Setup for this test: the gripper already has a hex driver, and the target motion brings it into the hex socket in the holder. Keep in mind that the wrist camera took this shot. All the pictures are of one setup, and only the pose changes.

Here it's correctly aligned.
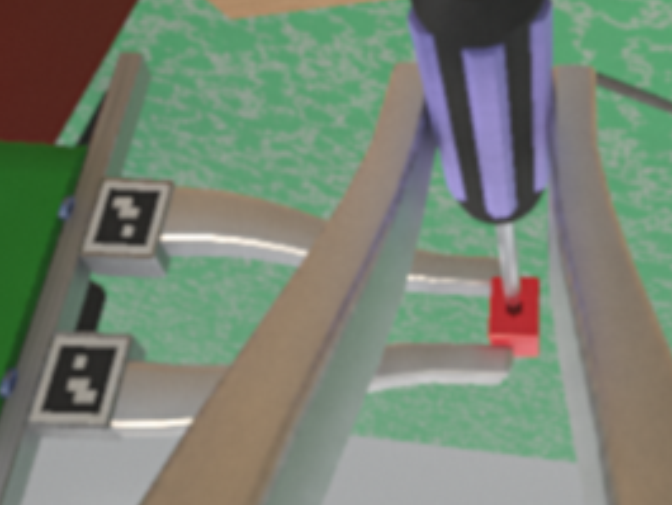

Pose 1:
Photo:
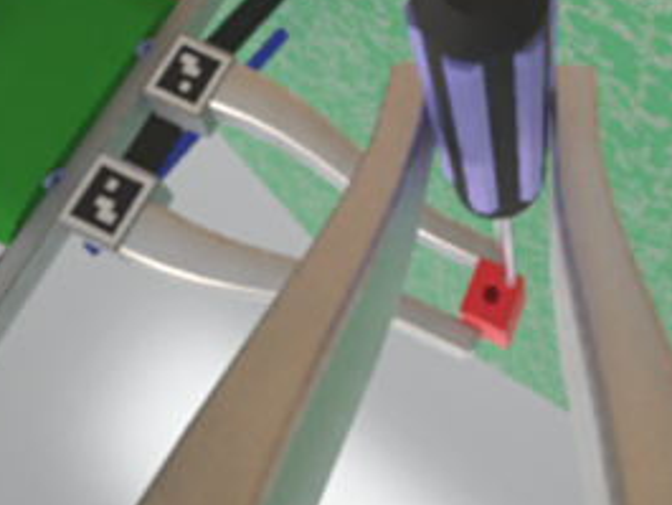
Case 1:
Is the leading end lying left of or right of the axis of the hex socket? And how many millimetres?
4.4 mm right
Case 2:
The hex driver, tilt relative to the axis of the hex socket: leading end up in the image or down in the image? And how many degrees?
0.4 deg up
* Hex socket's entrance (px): [491, 293]

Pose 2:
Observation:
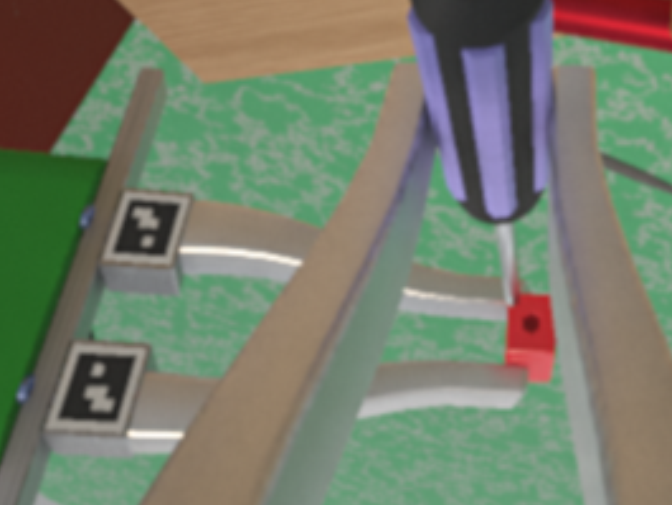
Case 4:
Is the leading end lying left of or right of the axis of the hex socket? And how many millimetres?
4.7 mm left
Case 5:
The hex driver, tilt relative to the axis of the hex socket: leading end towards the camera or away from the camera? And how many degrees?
5.6 deg away
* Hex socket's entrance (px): [531, 322]

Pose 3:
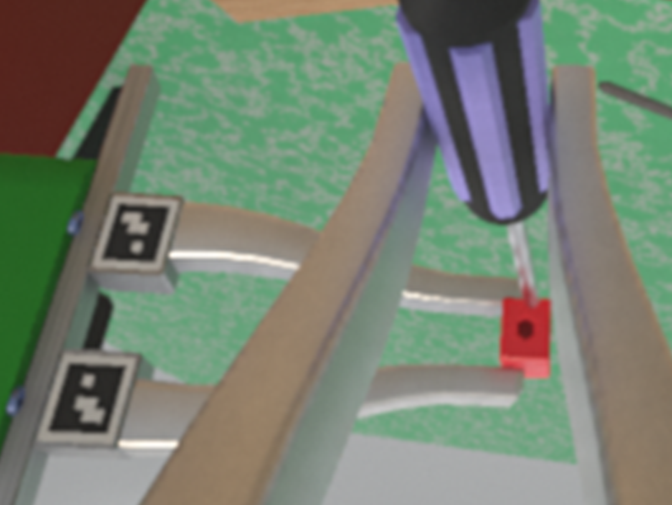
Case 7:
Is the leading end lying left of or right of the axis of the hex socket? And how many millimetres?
1.3 mm right
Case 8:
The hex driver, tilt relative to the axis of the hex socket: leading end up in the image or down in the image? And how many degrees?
0.2 deg down
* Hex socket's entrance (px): [525, 328]

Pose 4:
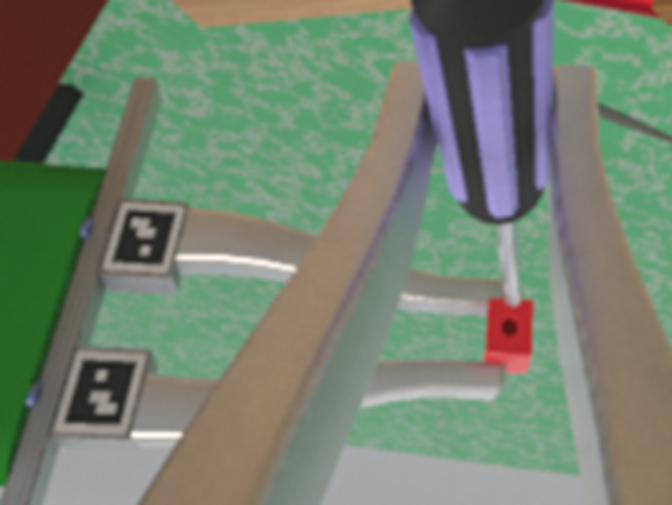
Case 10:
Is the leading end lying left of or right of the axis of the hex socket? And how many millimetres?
0.0 mm
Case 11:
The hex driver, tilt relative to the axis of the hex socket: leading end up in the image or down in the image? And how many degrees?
0.2 deg up
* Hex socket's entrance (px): [509, 326]
